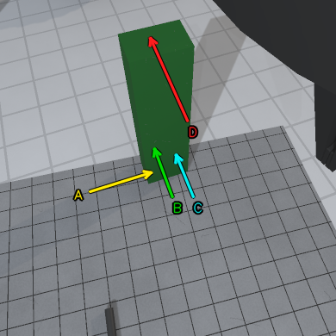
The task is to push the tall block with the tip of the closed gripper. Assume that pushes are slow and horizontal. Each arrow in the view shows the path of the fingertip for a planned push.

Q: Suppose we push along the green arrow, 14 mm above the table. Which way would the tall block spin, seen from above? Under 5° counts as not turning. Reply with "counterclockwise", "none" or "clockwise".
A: clockwise
